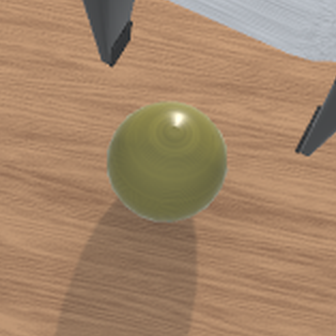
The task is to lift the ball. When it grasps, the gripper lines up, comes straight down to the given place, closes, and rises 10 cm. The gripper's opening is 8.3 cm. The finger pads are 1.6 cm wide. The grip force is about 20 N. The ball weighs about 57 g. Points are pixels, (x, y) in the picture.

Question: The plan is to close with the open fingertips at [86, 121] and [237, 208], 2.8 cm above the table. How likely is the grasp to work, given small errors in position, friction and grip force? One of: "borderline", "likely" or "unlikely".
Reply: likely
